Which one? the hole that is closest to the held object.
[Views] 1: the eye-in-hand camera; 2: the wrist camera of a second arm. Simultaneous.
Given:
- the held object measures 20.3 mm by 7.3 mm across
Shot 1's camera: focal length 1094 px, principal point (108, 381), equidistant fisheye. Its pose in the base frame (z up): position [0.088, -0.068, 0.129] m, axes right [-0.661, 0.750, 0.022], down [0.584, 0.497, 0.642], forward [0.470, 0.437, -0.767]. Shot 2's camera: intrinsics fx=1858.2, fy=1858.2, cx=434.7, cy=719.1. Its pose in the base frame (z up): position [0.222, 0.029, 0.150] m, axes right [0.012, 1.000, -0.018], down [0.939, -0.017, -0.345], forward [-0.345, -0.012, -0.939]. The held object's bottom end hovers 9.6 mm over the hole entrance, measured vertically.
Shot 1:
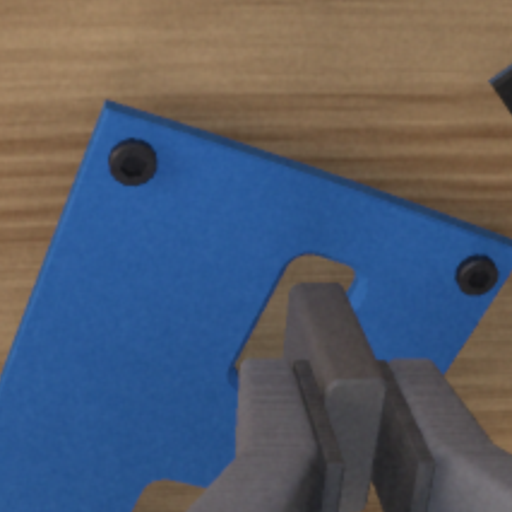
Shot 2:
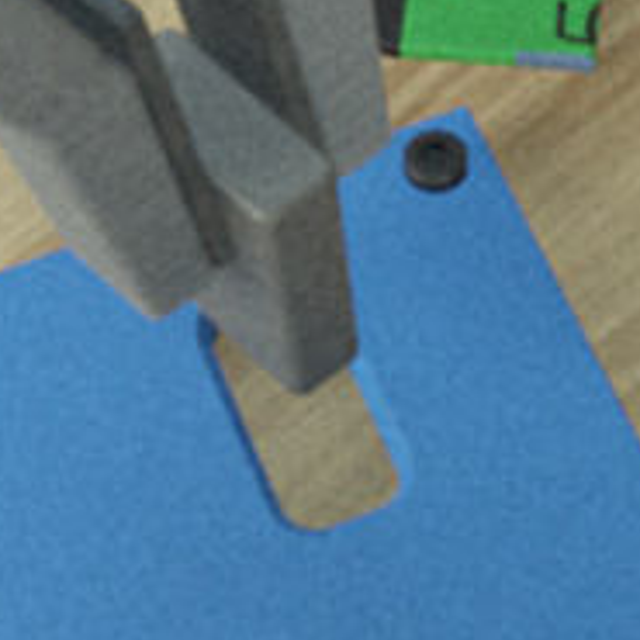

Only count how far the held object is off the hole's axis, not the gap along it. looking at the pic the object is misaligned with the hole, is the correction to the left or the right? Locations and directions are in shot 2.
to the right
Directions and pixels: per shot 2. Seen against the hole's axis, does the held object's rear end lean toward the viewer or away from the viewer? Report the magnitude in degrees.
5.1° away
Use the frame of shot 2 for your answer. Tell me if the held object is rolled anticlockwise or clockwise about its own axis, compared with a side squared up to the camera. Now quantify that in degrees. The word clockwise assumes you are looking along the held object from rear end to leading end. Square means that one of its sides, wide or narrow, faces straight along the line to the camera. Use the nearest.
30.1° anticlockwise
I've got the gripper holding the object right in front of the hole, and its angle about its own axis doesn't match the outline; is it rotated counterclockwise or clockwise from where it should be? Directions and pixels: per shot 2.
It's rotated 19.5° counterclockwise from where it should be.
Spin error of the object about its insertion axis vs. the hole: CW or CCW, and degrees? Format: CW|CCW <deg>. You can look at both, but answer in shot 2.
CCW 19.5
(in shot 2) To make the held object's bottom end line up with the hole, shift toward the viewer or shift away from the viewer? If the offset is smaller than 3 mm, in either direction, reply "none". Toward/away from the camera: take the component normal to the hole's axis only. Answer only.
Toward
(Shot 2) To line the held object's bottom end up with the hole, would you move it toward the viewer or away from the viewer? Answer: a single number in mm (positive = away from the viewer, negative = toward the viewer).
-4
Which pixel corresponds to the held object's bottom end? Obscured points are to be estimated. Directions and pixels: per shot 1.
(309, 347)
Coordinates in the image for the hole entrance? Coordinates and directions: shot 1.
(296, 331)
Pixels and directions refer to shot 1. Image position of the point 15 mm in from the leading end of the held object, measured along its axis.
(334, 415)
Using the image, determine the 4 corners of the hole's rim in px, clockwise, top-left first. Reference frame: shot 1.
(298, 254), (367, 276), (294, 400), (228, 383)
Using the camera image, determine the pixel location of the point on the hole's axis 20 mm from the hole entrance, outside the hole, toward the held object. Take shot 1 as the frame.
(320, 426)
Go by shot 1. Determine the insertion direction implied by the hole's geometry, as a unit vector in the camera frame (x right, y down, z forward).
[-0.02, -0.64, 0.77]
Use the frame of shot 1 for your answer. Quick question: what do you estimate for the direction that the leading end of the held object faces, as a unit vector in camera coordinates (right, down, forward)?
[-0.06, -0.58, 0.82]
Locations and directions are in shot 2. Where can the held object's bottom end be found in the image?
(255, 307)
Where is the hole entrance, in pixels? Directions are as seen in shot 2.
(303, 399)
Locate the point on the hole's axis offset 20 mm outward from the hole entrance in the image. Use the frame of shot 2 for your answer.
(281, 269)
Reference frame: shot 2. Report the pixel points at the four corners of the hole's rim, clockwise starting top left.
(199, 312), (311, 272), (411, 489), (294, 533)
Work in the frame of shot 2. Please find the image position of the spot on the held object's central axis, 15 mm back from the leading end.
(229, 185)
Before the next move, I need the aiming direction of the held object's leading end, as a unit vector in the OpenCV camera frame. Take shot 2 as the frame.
[0.04, 0.42, 0.90]
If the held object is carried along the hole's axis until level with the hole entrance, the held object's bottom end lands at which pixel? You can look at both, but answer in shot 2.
(267, 367)
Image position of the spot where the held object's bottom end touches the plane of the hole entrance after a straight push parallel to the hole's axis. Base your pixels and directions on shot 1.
(298, 304)
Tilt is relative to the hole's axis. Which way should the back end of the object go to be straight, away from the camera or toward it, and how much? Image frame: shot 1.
Away from the camera, 3.8 degrees.
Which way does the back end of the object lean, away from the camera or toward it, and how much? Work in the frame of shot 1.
Toward the camera, 3.8 degrees.
